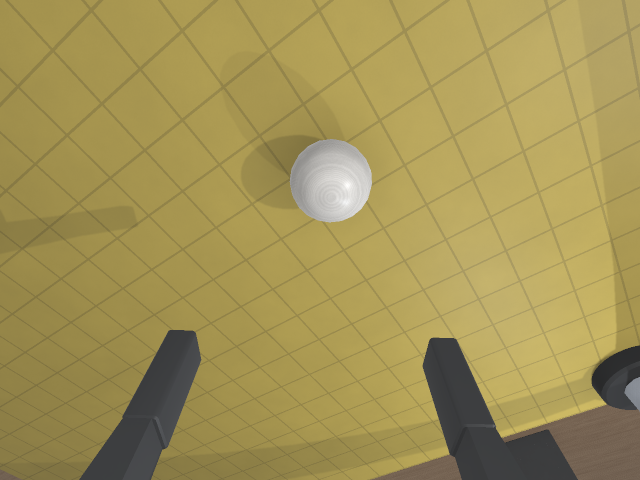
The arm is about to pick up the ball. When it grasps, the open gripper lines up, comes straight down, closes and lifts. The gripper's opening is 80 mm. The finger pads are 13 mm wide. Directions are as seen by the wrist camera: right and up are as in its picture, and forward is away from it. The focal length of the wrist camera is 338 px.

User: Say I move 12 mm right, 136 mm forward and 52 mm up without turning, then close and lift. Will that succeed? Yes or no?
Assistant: No
